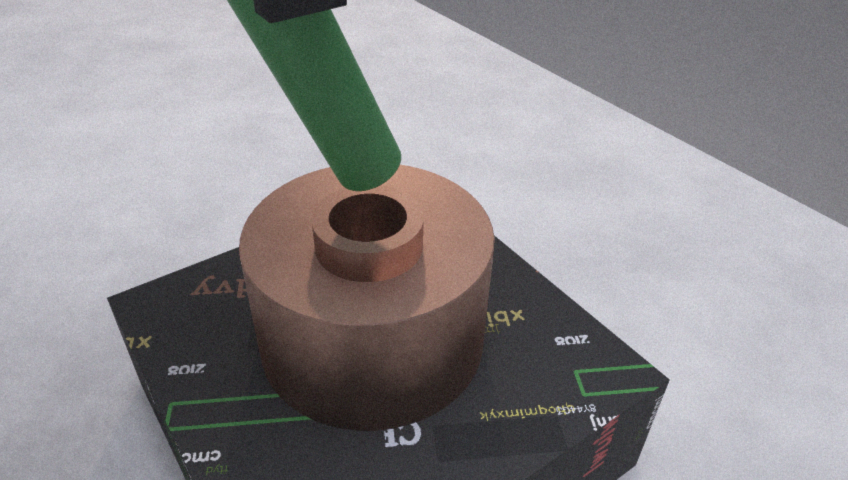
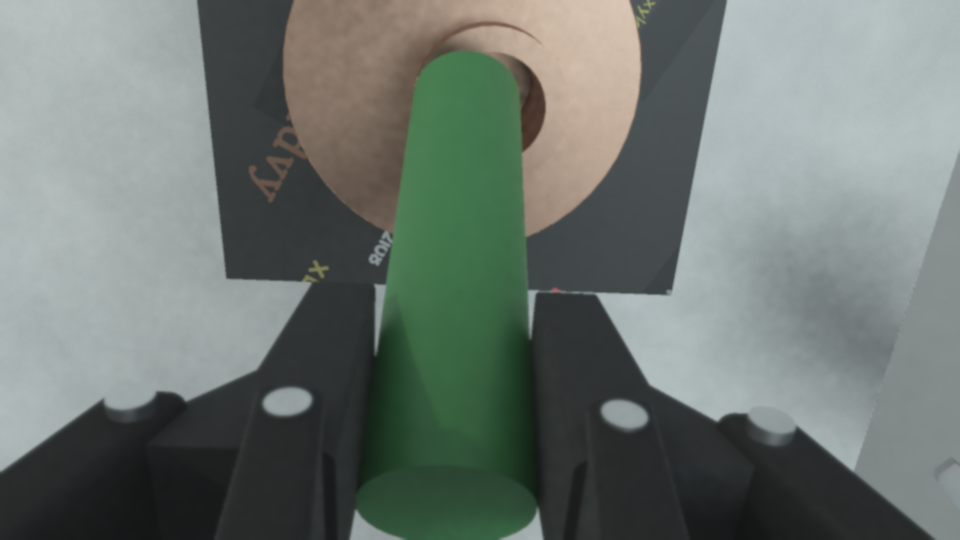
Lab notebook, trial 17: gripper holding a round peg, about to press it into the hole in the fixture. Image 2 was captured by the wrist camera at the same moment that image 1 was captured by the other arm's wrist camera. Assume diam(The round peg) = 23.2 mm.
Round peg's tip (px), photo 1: (369, 164)
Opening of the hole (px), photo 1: (367, 216)
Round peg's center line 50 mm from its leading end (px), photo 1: (303, 46)
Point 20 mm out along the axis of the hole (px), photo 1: (365, 167)
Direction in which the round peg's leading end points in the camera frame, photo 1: [0.32, 0.59, 0.75]
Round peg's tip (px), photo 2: (466, 99)
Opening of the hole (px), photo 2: (490, 109)
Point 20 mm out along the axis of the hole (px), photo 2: (494, 127)
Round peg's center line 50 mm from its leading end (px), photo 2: (458, 263)
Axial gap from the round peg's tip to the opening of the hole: 16 mm
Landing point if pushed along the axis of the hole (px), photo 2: (465, 87)
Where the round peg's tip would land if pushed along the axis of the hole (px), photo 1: (370, 202)
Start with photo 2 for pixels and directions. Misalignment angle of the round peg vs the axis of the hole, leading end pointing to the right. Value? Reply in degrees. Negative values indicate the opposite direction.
2
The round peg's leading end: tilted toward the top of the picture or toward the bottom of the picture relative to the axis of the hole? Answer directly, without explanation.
Up
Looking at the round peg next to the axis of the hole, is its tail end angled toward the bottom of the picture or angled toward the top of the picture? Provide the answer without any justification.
Down
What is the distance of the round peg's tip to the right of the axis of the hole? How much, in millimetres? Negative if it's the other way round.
-6
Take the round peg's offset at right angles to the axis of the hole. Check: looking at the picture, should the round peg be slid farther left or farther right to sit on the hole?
Farther right
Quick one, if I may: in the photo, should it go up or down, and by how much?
Down, 5 mm
